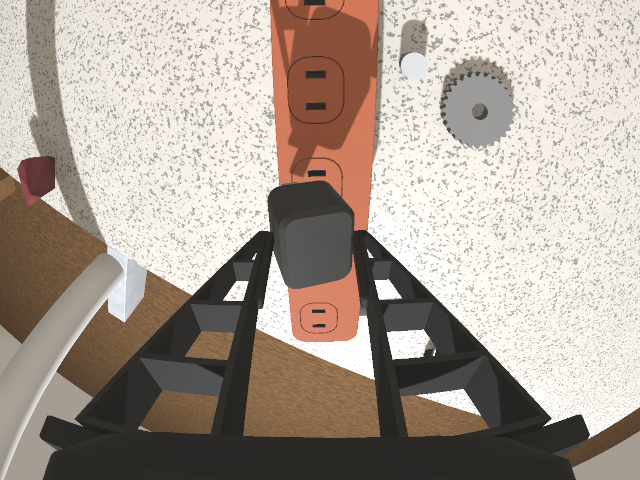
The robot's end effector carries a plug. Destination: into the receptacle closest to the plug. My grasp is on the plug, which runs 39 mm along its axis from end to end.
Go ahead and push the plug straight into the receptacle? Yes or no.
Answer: No. Swing the plug's rear end 17° left and 3° farther from the camera, pivoting on its tip. Move the plug 10.9 mm right and 1.2 mm closer to the camera. Then slide it straight in.
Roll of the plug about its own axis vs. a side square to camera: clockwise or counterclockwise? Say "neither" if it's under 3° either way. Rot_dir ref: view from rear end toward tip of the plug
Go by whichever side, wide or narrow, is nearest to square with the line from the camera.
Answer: Clockwise
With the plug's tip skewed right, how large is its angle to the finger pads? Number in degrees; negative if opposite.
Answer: -17
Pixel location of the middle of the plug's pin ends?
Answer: (289, 198)
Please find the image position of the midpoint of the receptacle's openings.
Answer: (317, 187)
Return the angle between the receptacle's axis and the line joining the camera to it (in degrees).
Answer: 25°
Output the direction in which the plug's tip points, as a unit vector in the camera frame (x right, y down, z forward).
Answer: [-0.30, -0.51, 0.80]
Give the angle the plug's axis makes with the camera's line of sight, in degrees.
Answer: 28°
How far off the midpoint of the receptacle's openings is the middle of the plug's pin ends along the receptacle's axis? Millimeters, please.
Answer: 10.5 mm
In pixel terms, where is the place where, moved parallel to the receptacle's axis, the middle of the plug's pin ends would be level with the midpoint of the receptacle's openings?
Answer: (291, 187)
